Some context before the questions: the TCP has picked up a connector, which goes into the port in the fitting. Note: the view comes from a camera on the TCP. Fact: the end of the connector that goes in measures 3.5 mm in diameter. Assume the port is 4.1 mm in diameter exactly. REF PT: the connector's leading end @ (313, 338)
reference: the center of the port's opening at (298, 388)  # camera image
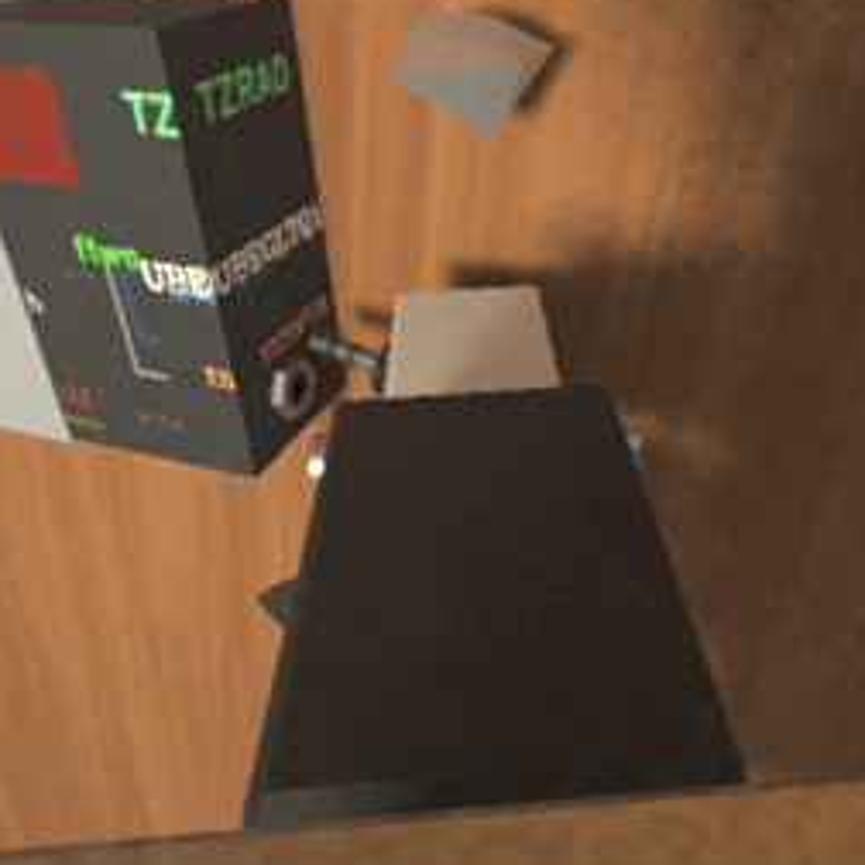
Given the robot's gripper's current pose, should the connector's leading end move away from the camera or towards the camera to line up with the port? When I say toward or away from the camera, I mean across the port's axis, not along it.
Away
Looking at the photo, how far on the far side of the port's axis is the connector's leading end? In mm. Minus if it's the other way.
-2.4
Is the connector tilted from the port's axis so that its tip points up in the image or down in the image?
Up
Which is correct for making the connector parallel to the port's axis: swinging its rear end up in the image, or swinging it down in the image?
Up
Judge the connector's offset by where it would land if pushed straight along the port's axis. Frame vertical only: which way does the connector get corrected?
Toward the bottom
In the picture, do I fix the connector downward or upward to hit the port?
Fix it downward in the picture.
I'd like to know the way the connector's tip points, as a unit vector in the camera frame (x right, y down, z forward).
[-0.89, -0.32, 0.33]
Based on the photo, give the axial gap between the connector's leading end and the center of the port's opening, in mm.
2.5
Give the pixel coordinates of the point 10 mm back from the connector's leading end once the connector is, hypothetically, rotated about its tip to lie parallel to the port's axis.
(369, 347)
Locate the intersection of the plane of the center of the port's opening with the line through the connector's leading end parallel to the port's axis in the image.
(299, 336)
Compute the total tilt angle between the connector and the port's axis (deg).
10
